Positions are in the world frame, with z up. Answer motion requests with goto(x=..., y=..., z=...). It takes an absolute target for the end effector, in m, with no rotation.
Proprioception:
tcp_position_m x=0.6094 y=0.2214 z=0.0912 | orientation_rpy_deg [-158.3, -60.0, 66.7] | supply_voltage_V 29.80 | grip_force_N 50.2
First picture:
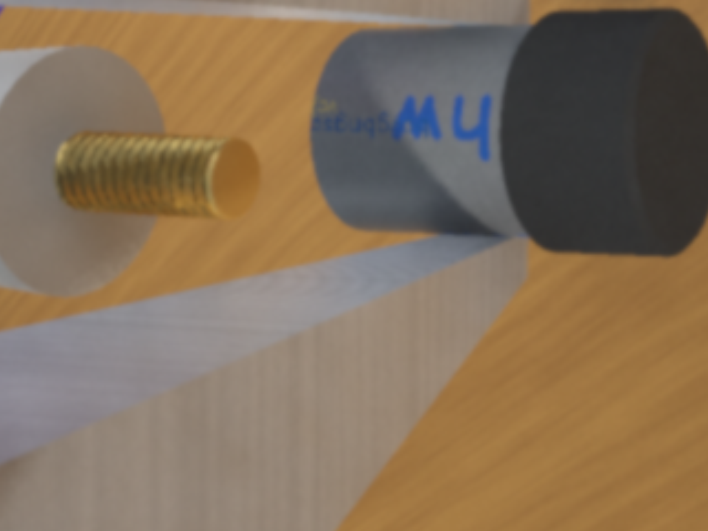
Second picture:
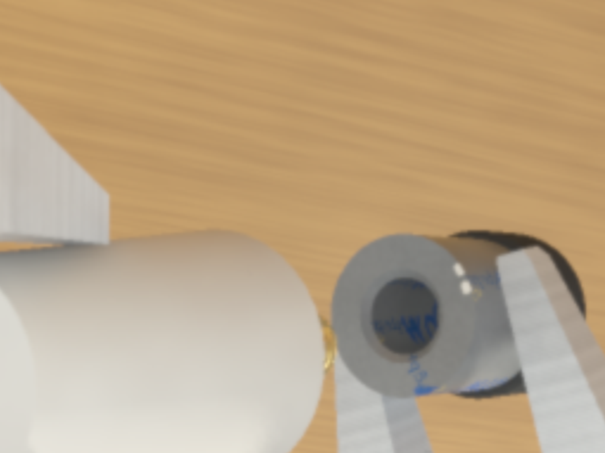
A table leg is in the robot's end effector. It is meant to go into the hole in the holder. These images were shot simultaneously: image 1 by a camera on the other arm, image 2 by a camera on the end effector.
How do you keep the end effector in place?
goto(x=0.6094, y=0.2214, z=0.0912)
